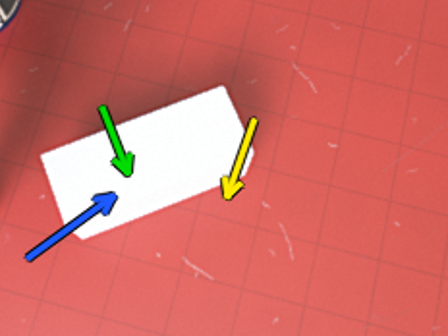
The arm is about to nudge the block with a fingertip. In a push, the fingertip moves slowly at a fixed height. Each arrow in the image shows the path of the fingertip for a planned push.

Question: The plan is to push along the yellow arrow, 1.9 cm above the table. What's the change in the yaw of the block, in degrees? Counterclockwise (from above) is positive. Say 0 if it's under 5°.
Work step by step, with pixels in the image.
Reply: The push goes from (254, 120) to (227, 196).
In the image, it goes mostly down.
The center of mass is at (149, 165).
The push's line passes right of the center of mass.
Pushing down, right of the center of mass, turns it clockwise.
Answer: -23
